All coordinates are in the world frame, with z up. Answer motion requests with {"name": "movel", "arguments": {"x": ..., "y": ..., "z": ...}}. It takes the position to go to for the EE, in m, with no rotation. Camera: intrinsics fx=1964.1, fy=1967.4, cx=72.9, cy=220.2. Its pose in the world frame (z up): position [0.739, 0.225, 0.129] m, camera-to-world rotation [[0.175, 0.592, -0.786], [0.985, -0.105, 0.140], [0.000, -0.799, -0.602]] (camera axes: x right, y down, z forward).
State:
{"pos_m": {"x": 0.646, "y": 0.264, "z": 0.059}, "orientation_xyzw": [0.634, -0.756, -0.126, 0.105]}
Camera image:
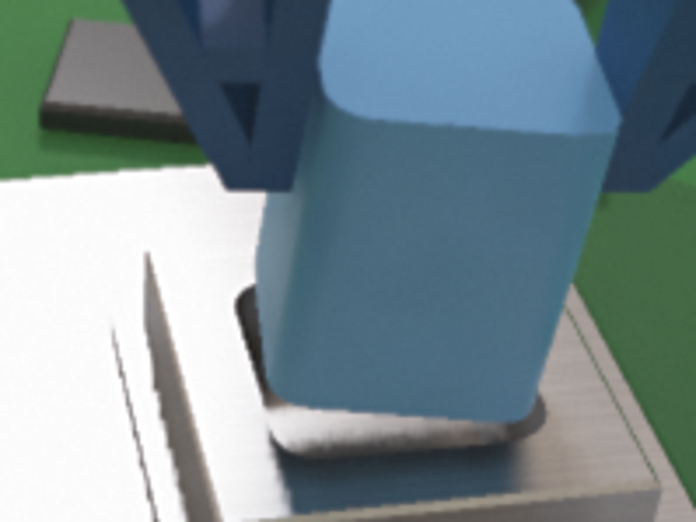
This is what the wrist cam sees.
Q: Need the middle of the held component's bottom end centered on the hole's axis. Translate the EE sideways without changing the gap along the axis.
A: {"name": "movel", "arguments": {"x": 0.646, "y": 0.264, "z": 0.059}}
